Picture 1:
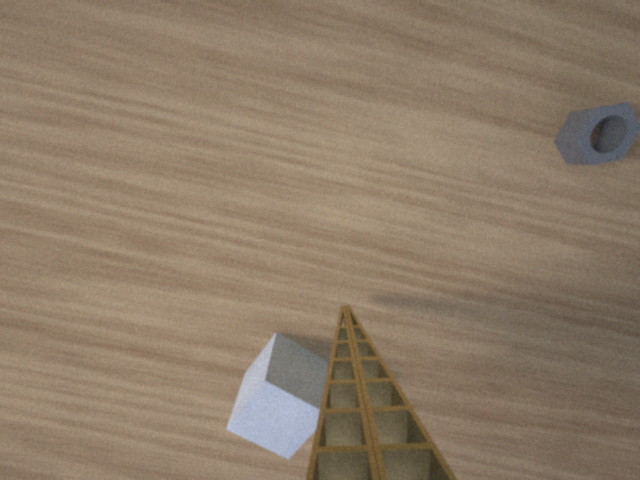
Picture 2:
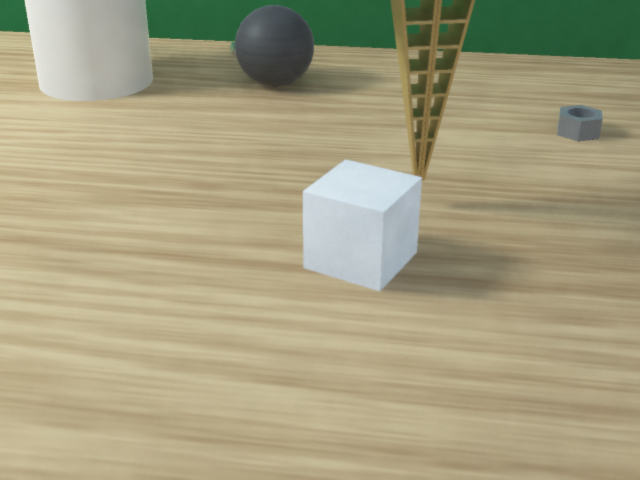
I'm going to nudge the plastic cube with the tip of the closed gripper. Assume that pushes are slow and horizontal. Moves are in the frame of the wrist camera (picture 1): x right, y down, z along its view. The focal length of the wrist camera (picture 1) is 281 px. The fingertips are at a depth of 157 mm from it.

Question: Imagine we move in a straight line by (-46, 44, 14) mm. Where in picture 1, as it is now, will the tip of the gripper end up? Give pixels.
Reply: (267, 376)

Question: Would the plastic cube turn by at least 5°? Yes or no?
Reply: Yes
